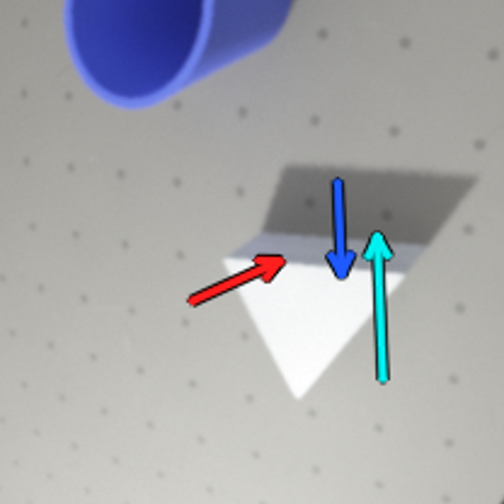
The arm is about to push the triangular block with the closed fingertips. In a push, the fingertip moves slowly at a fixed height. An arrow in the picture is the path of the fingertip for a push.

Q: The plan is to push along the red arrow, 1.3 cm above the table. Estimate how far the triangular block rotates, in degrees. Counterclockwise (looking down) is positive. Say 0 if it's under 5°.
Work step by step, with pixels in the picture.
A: The push goes from (192, 300) to (279, 261).
In the picture, it goes mostly right.
The center of mass is at (320, 296). Projected to the push's height, it's at (324, 292).
The push's line passes above the center of mass.
Pushing right, above the center of mass, turns it clockwise.
Answer: -24
